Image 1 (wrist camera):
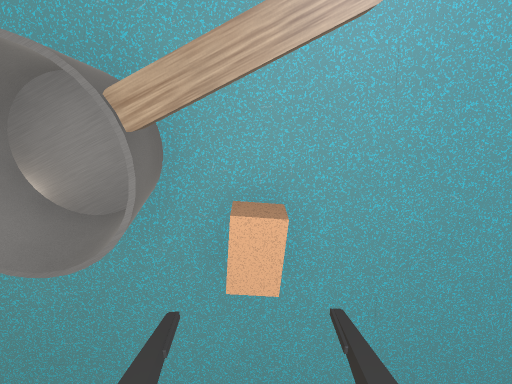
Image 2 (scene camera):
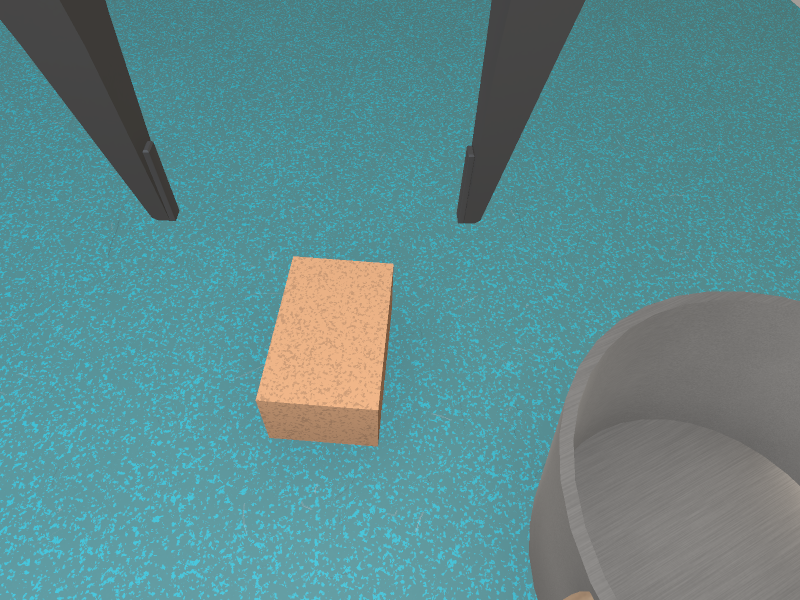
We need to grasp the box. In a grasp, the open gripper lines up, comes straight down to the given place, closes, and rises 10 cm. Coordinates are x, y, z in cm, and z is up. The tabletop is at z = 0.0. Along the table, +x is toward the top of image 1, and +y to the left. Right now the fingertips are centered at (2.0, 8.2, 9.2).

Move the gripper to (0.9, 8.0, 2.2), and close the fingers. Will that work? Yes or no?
Yes
